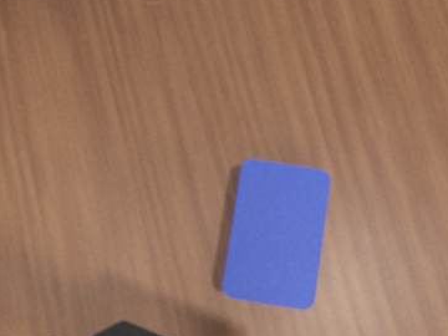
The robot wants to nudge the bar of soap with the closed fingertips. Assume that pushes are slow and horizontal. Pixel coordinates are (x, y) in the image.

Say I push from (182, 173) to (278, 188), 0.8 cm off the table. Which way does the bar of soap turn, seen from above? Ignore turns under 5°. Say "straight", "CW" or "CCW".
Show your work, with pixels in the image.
In the image, it goes mostly right.
The center of mass is at (275, 234).
The push's line passes above the center of mass.
Pushing right, above the center of mass, turns it clockwise.
Answer: CW
